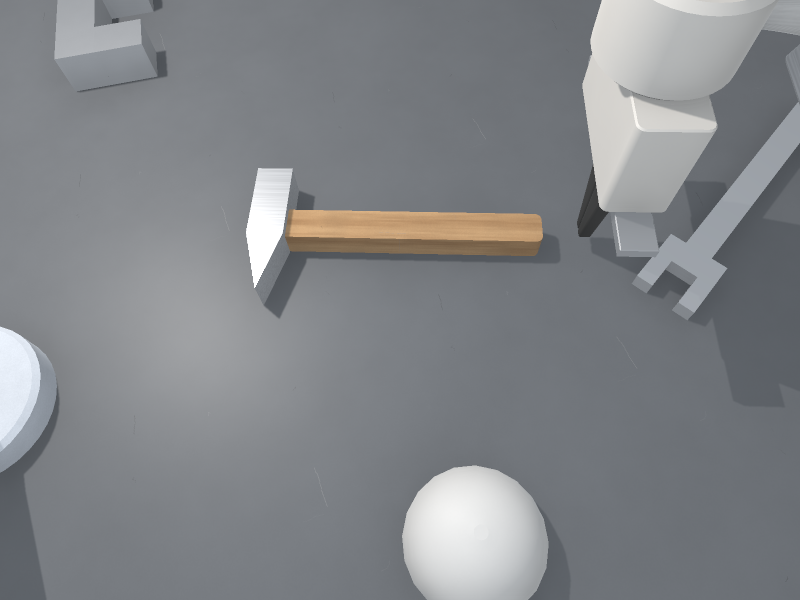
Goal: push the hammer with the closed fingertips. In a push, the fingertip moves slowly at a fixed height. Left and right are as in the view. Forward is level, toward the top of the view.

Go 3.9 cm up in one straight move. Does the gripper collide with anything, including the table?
No
